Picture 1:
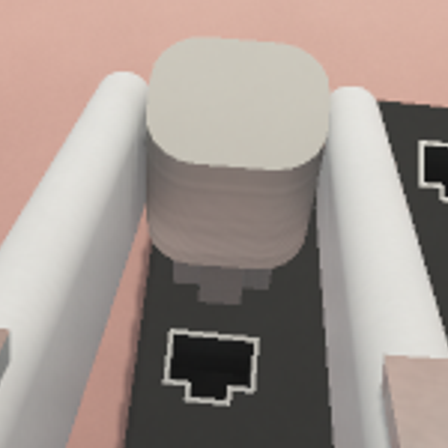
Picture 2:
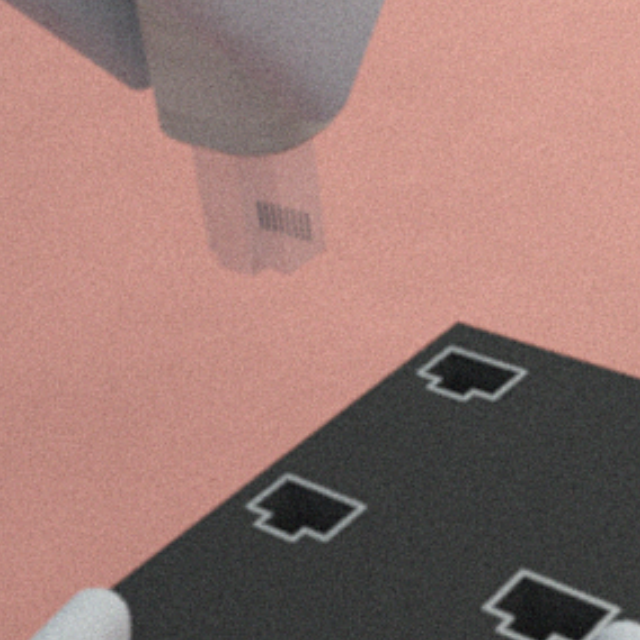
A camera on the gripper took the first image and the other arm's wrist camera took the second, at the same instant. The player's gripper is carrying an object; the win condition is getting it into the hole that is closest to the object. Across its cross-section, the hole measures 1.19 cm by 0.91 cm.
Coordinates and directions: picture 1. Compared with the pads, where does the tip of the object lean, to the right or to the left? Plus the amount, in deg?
2° left
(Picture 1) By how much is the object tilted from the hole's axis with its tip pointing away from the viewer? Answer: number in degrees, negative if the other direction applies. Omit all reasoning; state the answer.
0
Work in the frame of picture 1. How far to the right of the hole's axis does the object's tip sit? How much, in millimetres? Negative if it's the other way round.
+0.1
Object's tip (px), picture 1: (222, 261)
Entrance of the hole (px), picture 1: (211, 360)
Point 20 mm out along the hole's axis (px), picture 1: (216, 309)
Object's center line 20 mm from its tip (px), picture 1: (229, 189)
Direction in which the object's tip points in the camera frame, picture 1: [-0.06, 0.55, 0.83]
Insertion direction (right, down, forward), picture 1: [-0.06, 0.55, 0.83]
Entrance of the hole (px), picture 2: (305, 506)
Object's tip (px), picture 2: (268, 251)
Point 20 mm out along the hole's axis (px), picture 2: (285, 372)
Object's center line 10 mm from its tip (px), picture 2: (255, 168)
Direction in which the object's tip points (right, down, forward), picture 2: [0.09, 0.78, 0.62]
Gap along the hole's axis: 35.9 mm
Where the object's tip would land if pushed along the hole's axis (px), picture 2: (306, 507)
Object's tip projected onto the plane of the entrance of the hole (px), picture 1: (212, 360)
